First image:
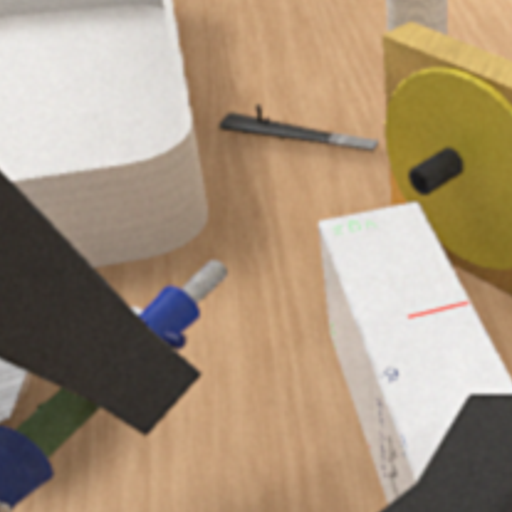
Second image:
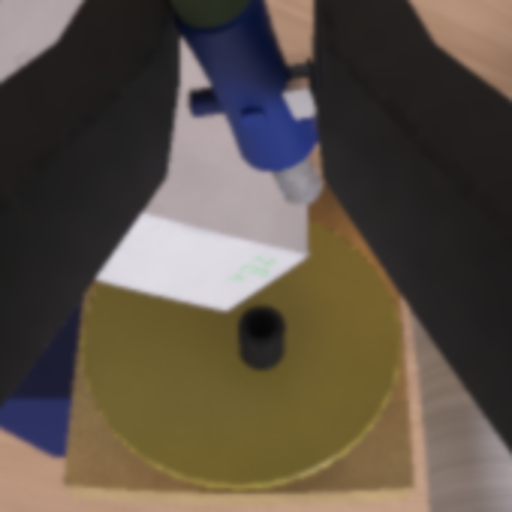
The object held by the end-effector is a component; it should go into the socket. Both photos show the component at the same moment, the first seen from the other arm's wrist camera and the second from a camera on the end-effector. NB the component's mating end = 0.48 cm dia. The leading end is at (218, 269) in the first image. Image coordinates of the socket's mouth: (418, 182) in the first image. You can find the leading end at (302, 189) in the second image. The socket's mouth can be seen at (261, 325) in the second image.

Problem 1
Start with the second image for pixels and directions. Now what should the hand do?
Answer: Swing the component's rear end 15° right, pivoting on its leading end. Shift the component 5.2 mm left and 4.2 mm away from the camera. Then slide it straight in.
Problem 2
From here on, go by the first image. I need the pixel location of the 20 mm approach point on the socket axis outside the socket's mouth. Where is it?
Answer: (359, 219)
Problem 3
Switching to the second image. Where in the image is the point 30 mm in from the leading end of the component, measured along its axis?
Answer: (230, 33)
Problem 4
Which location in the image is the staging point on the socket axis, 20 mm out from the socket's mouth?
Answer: (260, 277)
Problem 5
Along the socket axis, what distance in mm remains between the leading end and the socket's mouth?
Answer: 54.8 mm
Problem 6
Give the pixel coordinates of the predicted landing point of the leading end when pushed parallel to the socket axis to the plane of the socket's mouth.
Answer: (292, 348)
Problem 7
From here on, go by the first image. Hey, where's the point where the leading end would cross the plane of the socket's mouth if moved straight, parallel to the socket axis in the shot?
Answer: (403, 160)
